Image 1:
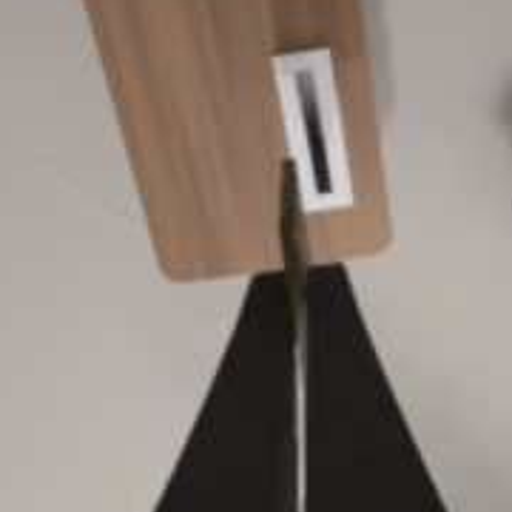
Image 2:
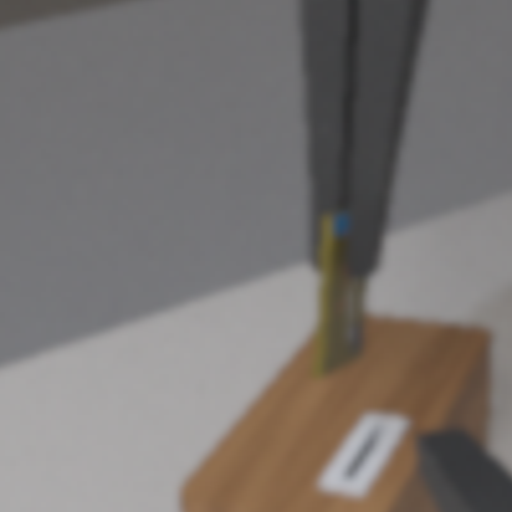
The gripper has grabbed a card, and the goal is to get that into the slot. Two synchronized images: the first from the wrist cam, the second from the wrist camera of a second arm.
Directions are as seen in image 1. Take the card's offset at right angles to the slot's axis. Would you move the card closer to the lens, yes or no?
Yes
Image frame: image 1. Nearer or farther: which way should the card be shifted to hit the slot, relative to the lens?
Nearer
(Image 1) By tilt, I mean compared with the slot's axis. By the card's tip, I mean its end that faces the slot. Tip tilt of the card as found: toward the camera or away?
As found, the tip is tilted 15.2° away from the camera.
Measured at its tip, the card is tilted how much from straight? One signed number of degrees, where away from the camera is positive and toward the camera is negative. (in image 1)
+15.2°
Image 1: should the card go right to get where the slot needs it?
yes
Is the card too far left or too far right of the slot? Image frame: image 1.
left
